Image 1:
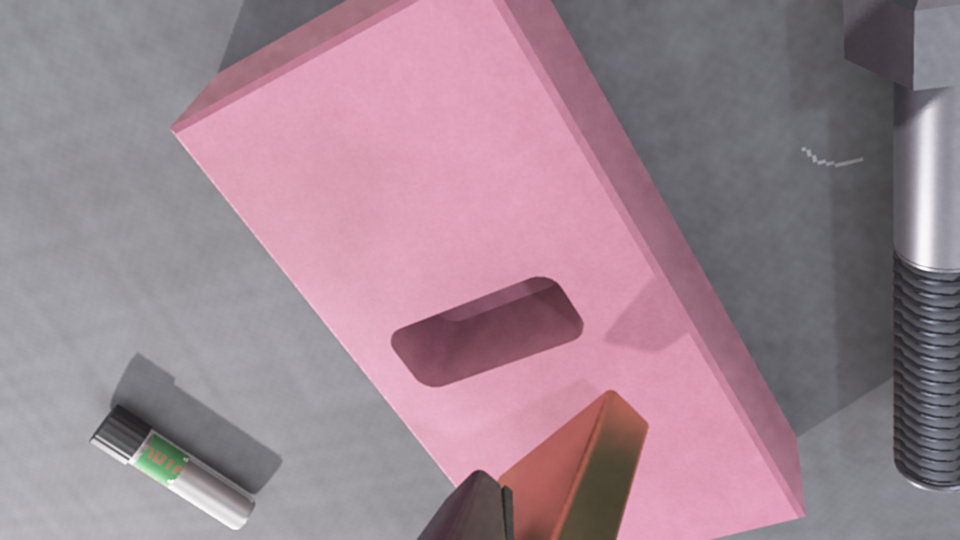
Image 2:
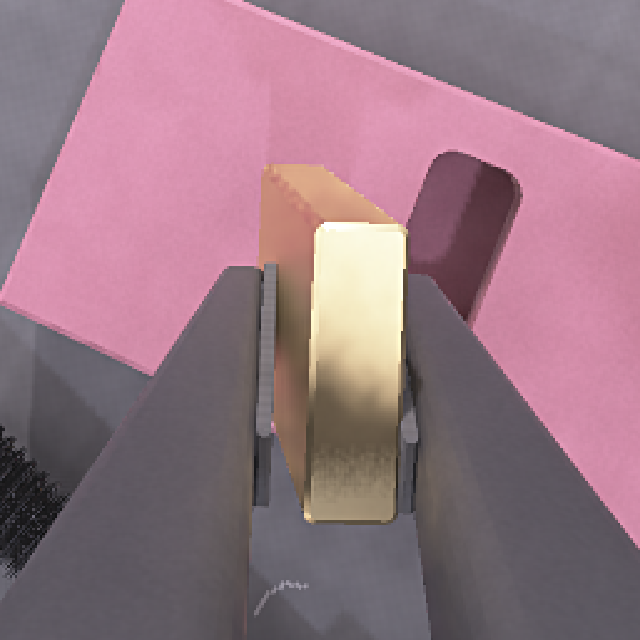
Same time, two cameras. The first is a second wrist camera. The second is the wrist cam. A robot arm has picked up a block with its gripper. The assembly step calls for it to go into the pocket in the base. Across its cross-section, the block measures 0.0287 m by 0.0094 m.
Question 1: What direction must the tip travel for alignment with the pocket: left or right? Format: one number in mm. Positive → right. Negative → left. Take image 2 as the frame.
21

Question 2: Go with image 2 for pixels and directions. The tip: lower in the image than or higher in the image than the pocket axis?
Higher

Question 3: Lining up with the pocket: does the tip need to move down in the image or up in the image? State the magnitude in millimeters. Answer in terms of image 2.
Down, 1 mm

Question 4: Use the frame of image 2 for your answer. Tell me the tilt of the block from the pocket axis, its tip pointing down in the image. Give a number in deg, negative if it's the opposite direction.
-6

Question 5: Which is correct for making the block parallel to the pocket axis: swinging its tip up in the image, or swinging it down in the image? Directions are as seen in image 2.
Down

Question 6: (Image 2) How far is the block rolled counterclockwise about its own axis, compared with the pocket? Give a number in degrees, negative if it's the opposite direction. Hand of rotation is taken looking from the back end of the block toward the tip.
20

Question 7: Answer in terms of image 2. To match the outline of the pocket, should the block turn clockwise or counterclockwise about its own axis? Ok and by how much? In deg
Clockwise, 20°

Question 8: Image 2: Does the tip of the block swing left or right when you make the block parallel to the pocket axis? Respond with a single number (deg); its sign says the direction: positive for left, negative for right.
-13

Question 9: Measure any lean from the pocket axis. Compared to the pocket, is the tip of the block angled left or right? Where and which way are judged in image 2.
Left.
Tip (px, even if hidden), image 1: (571, 452)
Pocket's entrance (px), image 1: (484, 334)
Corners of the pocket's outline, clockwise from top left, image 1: (381, 335), (550, 269), (592, 334), (426, 392)
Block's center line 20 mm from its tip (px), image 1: (543, 522)
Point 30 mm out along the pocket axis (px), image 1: (451, 462)
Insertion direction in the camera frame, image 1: [0.17, -0.58, 0.80]
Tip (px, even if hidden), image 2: (290, 265)
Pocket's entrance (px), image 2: (442, 267)
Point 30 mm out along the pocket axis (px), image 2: (443, 287)
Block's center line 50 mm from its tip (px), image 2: (346, 356)
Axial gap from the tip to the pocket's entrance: 12 mm
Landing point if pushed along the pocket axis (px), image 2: (299, 259)
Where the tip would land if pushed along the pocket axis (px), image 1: (578, 403)
